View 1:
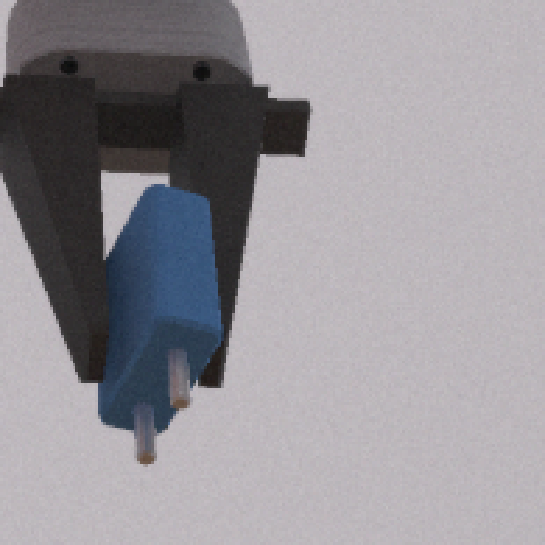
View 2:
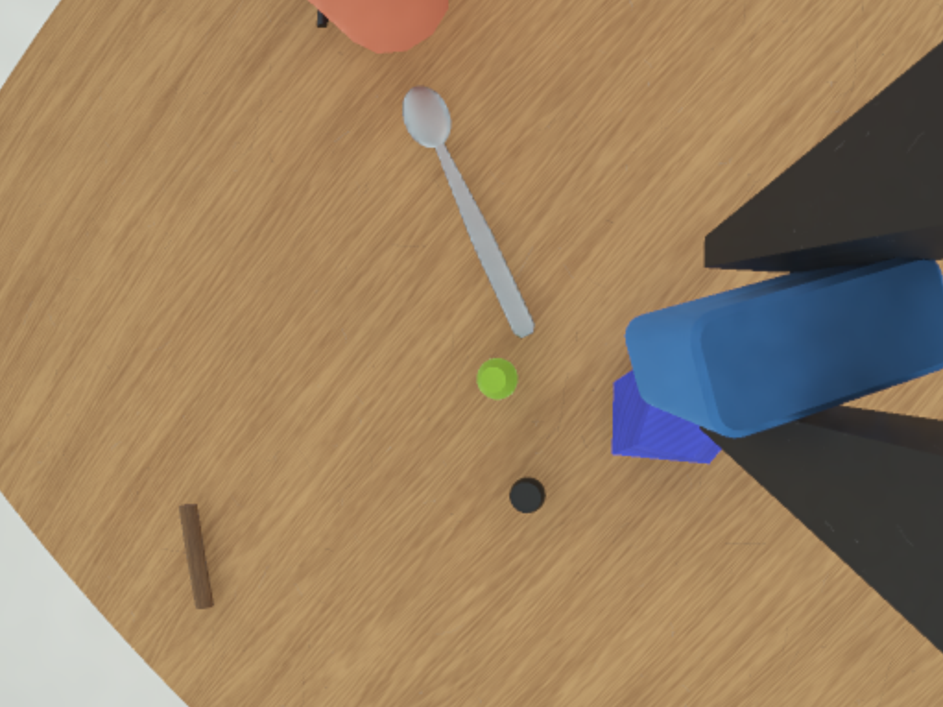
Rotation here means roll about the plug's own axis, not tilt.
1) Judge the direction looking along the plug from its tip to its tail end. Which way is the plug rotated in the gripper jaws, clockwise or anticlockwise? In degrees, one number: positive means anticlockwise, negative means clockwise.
-17

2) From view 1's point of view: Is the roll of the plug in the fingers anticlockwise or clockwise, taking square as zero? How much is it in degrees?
17° clockwise

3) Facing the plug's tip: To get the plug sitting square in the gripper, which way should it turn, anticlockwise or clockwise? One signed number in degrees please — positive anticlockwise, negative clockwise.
17

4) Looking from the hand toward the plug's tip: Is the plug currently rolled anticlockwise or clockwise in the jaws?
Anticlockwise
